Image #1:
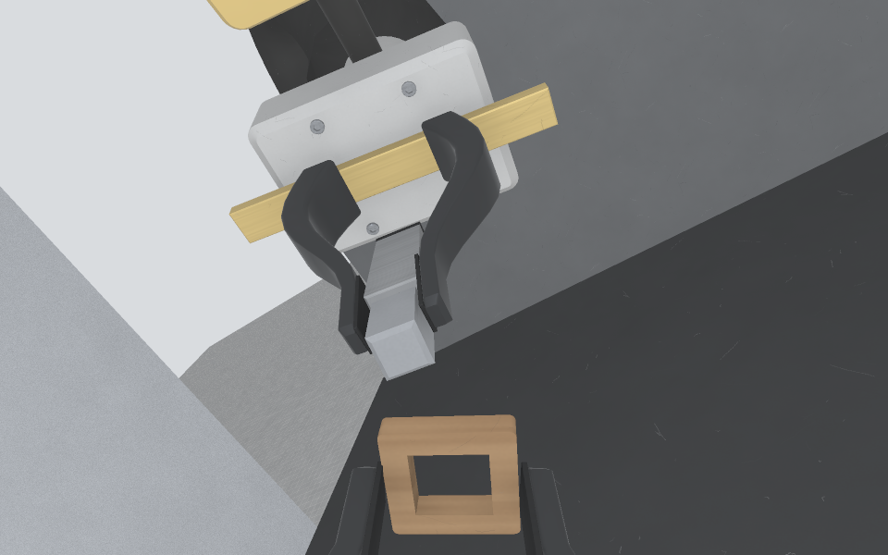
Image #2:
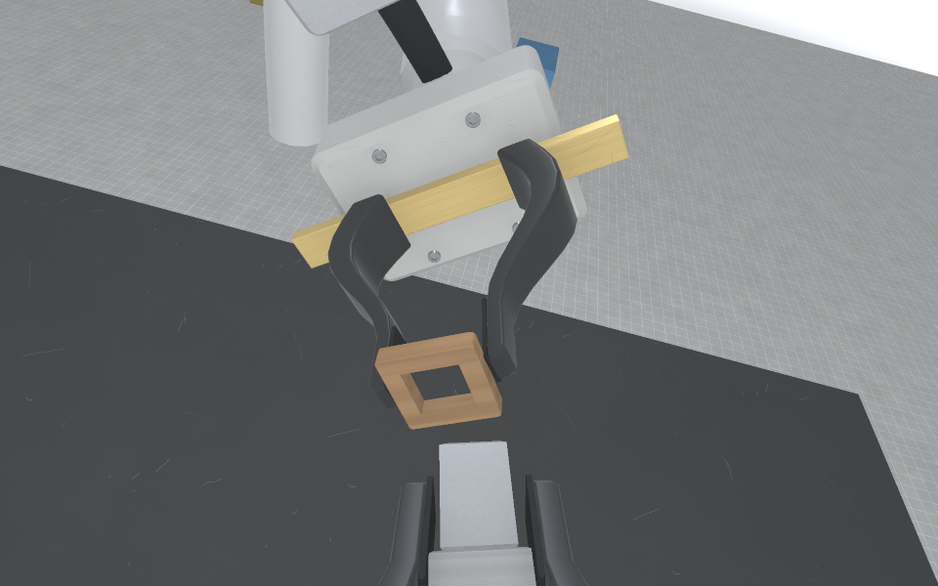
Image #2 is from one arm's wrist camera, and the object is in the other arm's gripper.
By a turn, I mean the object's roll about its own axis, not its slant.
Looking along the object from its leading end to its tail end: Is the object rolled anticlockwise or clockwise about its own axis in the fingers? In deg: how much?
clockwise, 5 deg

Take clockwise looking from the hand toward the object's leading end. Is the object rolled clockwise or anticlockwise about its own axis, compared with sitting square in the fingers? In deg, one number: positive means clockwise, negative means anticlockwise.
-5

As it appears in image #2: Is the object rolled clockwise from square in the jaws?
yes
